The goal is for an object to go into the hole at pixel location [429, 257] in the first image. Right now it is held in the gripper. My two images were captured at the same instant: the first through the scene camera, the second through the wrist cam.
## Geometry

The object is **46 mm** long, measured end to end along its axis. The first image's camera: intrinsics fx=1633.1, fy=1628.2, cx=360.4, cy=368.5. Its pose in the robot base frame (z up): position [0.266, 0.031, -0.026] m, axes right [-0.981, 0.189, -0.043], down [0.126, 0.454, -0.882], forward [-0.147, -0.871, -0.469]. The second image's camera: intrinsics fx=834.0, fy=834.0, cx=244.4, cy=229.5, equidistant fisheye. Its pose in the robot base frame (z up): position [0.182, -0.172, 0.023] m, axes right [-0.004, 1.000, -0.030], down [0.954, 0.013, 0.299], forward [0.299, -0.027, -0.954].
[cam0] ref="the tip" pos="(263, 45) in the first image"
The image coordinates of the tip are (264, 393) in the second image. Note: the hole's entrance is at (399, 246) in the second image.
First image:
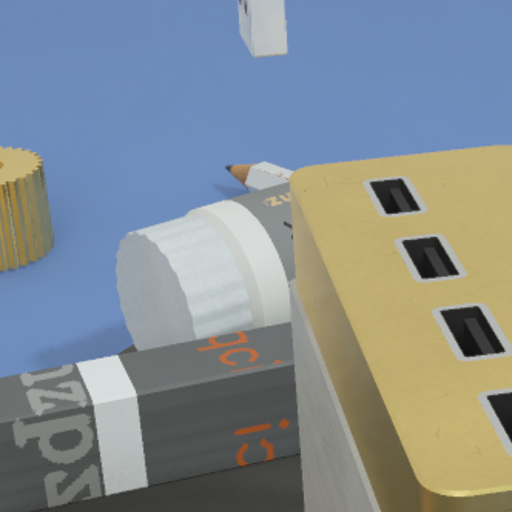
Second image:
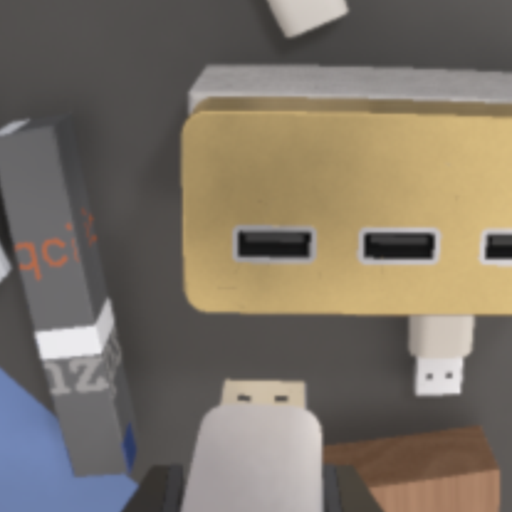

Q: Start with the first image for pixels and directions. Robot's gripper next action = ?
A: Swing the object's back end 2° toward the viewer, pivoting on its tip. Move the object 2.0 cm to the right and 1.9 cm toward the viewer. Then slide it straight in.
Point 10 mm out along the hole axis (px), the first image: (427, 182)
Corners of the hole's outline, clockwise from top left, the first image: (400, 240), (437, 236), (460, 275), (422, 279)
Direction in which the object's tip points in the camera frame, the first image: [0.05, 0.90, 0.44]
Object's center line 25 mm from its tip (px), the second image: (255, 488)
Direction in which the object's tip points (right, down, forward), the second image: [0.07, -0.29, 0.95]
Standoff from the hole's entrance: 2.2 cm
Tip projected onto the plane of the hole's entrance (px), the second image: (265, 332)
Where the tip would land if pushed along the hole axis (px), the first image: (275, 206)
